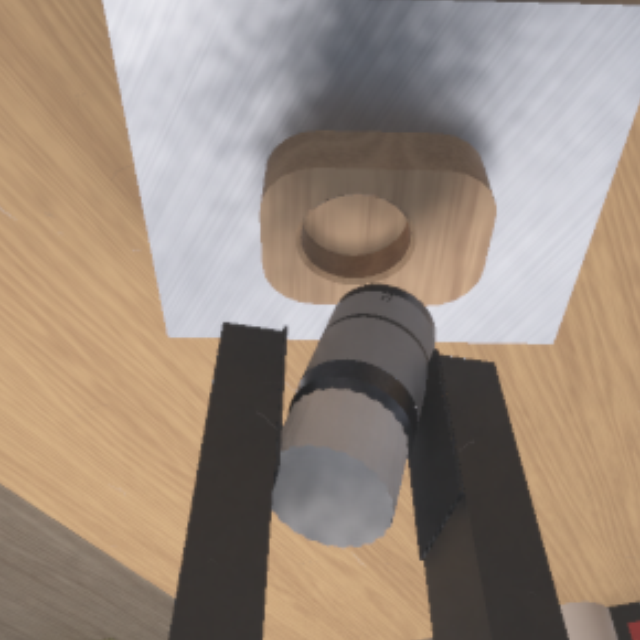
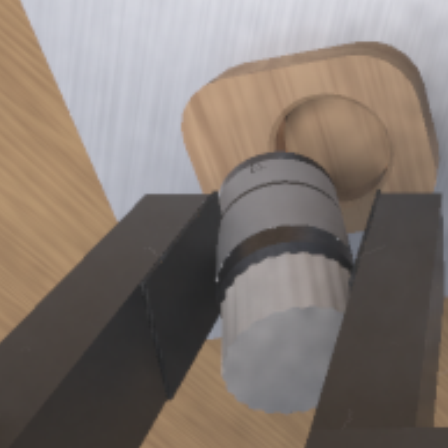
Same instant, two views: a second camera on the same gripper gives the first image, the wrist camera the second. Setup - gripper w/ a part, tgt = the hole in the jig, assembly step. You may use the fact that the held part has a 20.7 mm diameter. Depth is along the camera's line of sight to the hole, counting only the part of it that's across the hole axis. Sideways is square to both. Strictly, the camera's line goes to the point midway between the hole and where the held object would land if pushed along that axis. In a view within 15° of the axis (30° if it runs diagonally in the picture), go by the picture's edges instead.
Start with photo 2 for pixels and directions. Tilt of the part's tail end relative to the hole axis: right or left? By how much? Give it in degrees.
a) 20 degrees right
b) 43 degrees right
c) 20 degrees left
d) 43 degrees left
a
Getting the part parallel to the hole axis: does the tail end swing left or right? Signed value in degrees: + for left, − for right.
20
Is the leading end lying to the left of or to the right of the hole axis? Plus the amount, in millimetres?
4.7 mm left
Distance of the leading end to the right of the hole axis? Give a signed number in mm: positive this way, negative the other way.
-4.7
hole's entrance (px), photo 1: (355, 241)
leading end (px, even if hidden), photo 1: (385, 323)
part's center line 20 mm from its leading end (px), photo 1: (363, 388)
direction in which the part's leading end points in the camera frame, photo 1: [0.26, -0.43, 0.87]
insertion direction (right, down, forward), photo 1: [0.00, -0.63, 0.78]
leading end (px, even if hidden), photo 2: (277, 194)
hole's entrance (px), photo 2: (331, 153)
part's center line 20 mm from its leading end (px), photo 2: (285, 258)
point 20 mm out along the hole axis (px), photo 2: (311, 189)
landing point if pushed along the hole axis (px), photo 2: (306, 151)
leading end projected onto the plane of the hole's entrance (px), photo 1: (379, 246)
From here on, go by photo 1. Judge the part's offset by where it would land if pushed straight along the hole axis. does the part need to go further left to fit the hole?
yes
